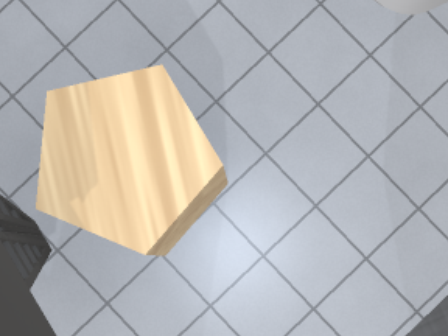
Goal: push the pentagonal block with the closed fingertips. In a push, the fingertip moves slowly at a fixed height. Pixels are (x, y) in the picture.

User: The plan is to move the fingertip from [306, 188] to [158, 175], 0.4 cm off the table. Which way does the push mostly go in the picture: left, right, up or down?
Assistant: left

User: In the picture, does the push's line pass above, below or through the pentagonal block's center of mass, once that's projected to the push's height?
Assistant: Through it

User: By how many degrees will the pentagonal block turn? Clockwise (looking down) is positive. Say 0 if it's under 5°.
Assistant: 0
